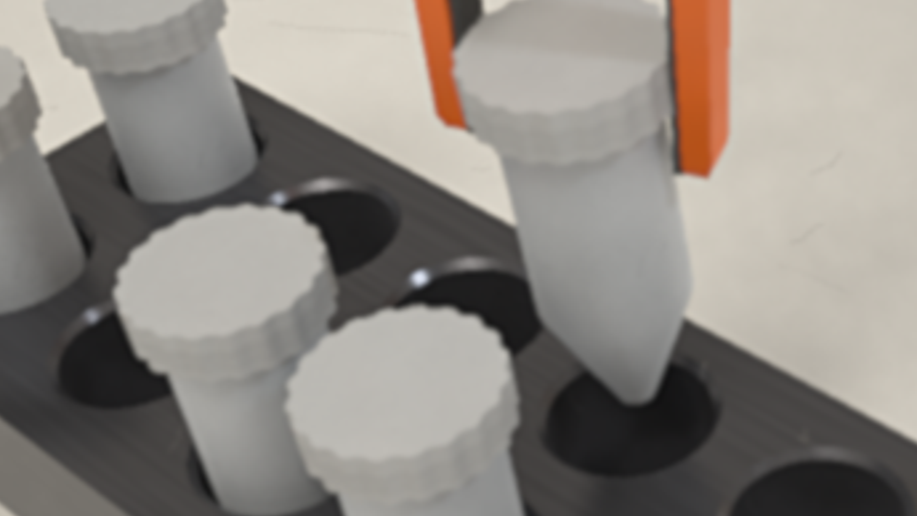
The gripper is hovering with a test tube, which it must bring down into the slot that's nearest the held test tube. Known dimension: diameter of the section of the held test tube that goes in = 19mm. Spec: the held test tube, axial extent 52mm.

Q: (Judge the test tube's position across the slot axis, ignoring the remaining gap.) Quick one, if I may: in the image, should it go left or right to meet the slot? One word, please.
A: left
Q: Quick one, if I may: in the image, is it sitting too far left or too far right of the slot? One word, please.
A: right
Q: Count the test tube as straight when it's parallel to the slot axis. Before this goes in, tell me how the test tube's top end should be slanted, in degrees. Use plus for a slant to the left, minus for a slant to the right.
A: -2°
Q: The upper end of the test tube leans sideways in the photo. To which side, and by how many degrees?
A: Left, 2°
